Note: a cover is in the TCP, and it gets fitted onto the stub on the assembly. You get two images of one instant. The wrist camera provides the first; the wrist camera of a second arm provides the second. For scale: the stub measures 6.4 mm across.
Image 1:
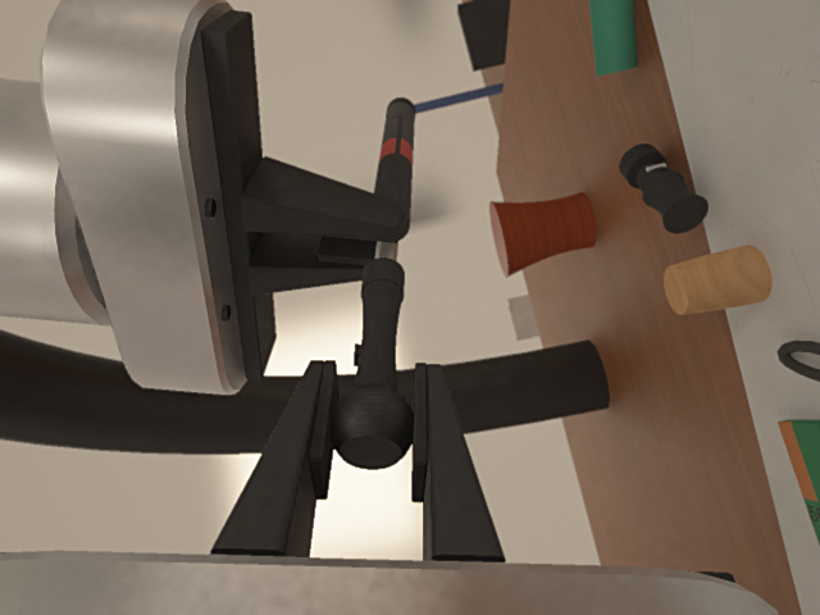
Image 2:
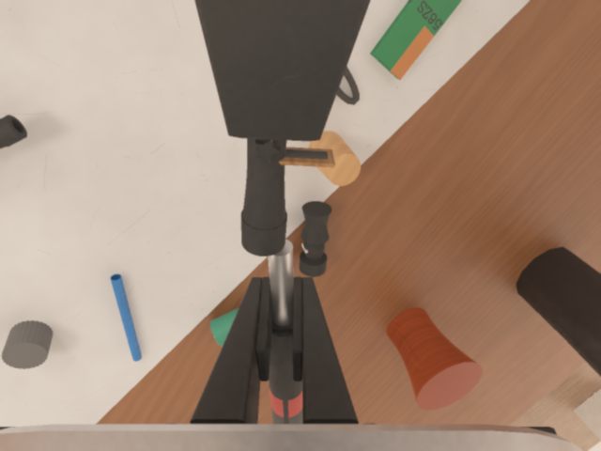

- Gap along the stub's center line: 2 mm
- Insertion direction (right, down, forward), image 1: [0.02, -0.62, 0.78]

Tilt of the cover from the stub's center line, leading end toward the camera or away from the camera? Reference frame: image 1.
Toward

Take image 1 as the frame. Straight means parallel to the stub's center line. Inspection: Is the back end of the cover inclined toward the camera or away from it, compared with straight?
The back end is inclined 5° away from the camera.
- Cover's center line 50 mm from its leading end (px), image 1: [371, 437]
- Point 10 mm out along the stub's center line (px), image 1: [381, 304]
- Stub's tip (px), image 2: [280, 247]
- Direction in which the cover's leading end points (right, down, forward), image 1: [0.01, -0.69, 0.72]
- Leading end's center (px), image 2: [263, 241]
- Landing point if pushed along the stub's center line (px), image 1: [384, 269]

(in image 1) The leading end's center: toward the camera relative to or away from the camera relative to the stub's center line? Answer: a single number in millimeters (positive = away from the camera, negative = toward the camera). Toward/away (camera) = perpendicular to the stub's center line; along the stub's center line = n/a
-4

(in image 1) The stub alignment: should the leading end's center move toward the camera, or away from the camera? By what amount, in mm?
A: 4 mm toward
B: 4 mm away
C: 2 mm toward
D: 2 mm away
B
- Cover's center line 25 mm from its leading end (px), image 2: [266, 154]
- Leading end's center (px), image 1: [384, 273]
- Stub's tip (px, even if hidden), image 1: [383, 281]
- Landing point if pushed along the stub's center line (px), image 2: [263, 247]

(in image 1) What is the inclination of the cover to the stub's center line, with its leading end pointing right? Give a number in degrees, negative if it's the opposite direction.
-1
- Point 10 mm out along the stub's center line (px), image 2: [278, 216]

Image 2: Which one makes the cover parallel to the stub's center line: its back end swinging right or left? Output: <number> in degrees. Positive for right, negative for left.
-5

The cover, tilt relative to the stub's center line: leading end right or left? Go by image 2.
Left
